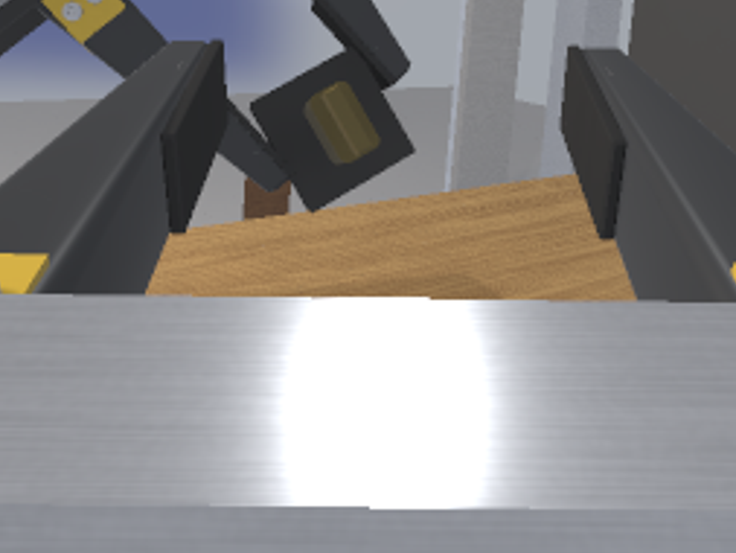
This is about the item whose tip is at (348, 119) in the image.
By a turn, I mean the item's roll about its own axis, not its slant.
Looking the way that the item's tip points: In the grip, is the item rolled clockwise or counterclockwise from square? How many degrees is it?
12.0° counterclockwise
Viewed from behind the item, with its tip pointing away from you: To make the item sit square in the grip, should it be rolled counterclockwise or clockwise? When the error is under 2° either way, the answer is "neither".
Clockwise
